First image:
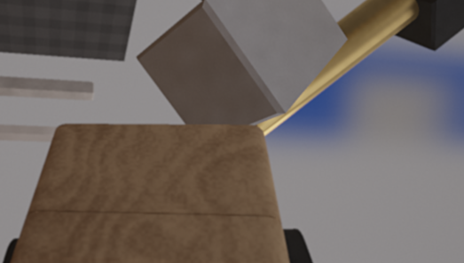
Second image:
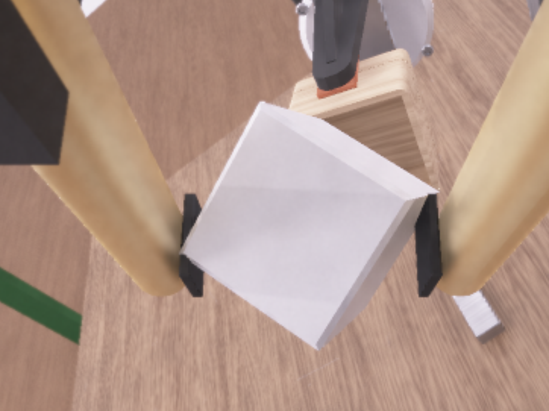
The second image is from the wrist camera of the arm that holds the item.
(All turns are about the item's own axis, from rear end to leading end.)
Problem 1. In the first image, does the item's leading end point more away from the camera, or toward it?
toward
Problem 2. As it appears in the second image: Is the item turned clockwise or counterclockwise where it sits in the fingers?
clockwise
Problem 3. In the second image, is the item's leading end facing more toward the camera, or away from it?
away
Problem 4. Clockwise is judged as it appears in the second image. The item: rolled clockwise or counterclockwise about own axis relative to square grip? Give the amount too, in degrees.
31° clockwise
